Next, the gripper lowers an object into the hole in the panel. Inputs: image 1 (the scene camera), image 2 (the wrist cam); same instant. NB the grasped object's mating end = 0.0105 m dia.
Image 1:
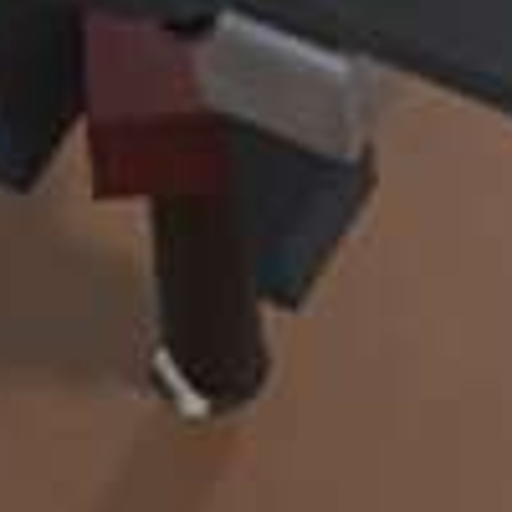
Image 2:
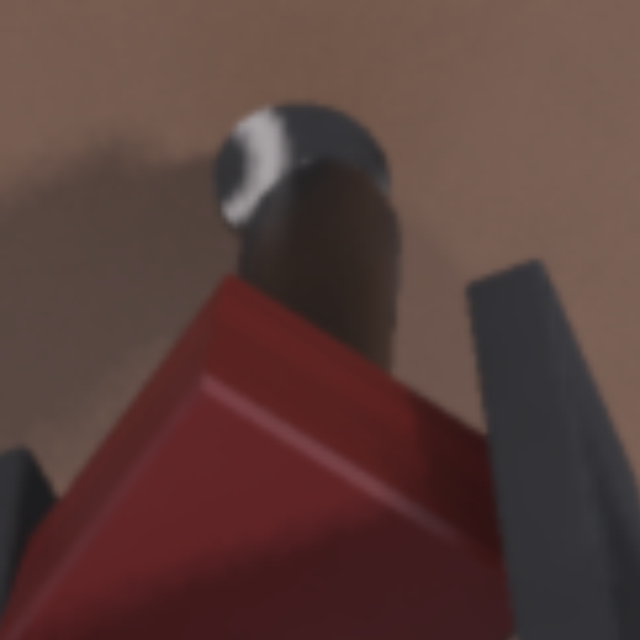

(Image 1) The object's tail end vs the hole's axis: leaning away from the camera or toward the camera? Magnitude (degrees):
4.4 degrees away
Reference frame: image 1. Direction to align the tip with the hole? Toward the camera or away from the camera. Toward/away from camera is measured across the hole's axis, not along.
Away
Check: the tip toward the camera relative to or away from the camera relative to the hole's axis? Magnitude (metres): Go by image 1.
0.0021 m toward
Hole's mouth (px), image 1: [210, 364]
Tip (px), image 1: [215, 373]
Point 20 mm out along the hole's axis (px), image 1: [194, 258]
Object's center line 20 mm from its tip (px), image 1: [205, 253]
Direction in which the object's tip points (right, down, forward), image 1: [-0.05, 0.65, 0.75]
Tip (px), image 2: [329, 201]
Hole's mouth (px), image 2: [301, 184]
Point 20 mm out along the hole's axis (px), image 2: [292, 331]
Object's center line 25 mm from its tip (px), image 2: [303, 369]
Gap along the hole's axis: 0.0013 m
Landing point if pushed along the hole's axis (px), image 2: [329, 193]
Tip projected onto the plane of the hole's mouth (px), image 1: [216, 380]
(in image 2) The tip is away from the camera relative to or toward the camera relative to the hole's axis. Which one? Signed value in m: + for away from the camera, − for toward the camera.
+0.0006
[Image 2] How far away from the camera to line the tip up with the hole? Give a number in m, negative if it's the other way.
-0.0006
